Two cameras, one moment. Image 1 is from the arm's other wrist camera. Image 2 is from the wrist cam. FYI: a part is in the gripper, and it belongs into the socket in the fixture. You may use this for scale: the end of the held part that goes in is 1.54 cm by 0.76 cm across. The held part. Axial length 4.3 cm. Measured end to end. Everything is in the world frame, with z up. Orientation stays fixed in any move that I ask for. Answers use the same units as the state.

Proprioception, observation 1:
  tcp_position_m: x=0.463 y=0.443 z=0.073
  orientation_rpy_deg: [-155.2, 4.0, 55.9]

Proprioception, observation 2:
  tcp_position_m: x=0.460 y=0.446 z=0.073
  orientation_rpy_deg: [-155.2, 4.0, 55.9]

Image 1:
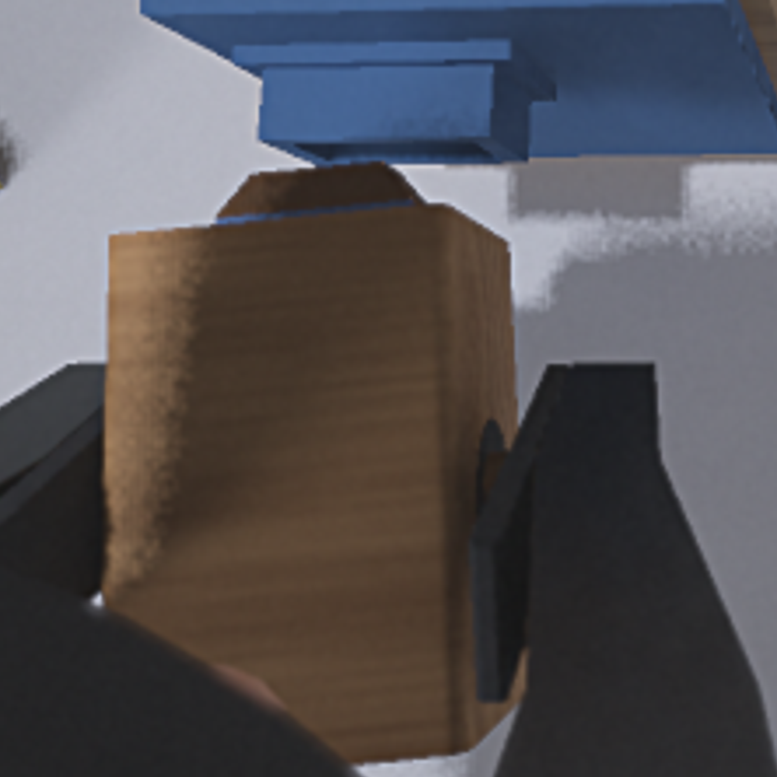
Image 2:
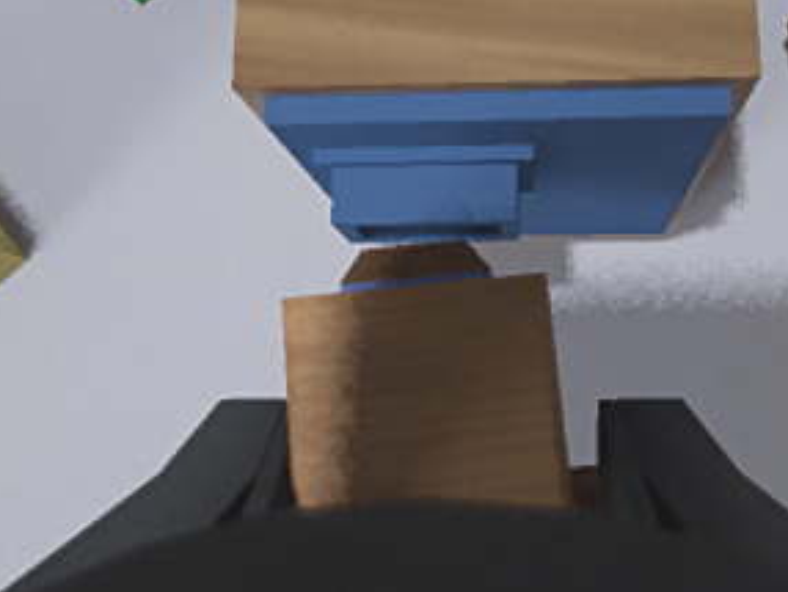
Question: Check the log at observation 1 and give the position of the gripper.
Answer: x=0.463 y=0.443 z=0.073
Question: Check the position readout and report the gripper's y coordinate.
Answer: 0.446 m
